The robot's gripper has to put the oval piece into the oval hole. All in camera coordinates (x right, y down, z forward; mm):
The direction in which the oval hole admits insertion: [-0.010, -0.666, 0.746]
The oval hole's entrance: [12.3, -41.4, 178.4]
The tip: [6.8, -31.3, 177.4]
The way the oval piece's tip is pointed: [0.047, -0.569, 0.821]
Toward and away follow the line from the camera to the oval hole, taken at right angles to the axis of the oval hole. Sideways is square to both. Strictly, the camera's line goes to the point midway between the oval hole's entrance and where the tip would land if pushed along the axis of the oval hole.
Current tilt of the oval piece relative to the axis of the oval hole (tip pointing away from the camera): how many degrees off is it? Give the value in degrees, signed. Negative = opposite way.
+7
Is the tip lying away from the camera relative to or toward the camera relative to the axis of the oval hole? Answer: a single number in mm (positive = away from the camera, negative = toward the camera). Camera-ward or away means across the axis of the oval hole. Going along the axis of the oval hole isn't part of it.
+6.2
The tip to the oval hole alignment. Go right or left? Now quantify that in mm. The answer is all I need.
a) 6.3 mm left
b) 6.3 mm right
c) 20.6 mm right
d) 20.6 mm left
b
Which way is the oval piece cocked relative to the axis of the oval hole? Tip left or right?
right
